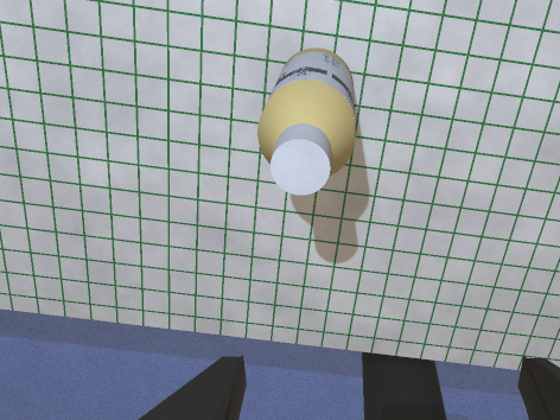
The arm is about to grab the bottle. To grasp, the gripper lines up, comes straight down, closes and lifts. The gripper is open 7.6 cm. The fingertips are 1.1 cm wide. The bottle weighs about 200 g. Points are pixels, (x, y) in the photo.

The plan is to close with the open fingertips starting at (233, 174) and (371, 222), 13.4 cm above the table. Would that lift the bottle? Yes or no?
No
